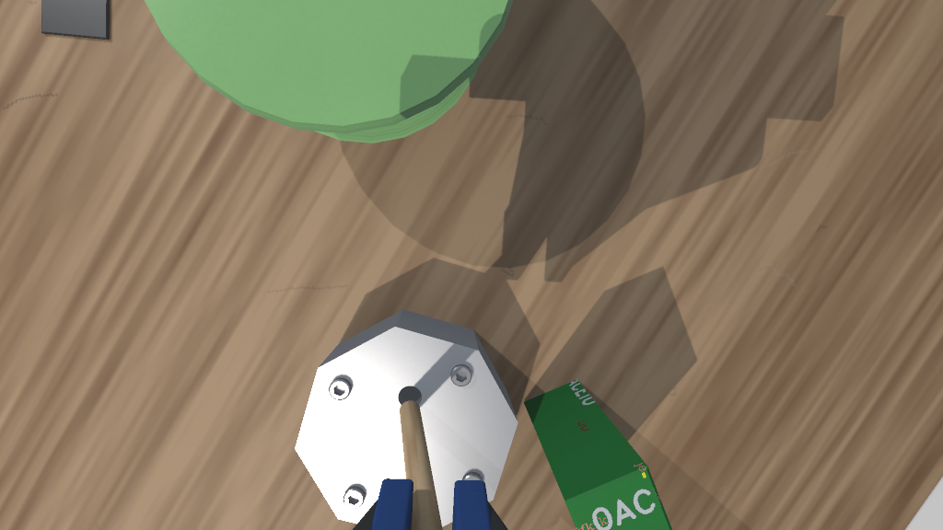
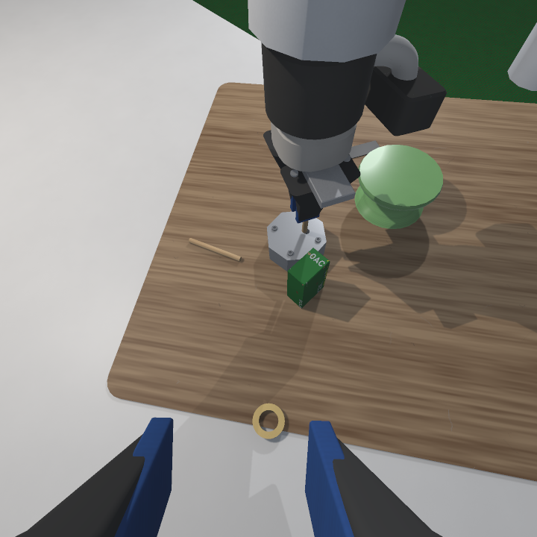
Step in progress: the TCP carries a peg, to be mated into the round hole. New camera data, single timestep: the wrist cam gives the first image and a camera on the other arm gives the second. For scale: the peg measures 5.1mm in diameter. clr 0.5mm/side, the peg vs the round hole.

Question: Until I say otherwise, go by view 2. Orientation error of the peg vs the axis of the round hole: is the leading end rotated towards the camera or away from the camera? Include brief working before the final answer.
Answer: If it were straight, the peg would be seen about 34° from end-on
It's seen about 25° from end-on
Its back end leans 34 - 25 = 9° towards the camera, so its leading end points away from the camera
=> away
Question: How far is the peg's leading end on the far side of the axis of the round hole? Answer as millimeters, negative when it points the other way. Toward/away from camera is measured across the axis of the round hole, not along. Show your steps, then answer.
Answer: View 2: leading end at (304, 230), round hole at (306, 231)
View 1: leading end at (409, 410), round hole at (410, 397)
Let g be the gap along the axis, d the offset away from view 2's camera, and s the offset to the right in view 2
s ≈ -1.9 mm
In view 2 it looks 0.5 mm out along the axis: 0.55 g + 0.83 d = 0.5
In view 1 it looks 0.6 mm across the axis (right is positive): -0.96 d + 0.3 s = 0.6
Solving: g = 2.7 mm, d = -1.2 mm
=> -1.2
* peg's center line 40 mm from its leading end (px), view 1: (425, 520)
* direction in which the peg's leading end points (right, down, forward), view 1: [-0.19, -0.17, 0.97]
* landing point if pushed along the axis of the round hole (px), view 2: (304, 232)
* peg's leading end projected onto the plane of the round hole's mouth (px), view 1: (410, 405)
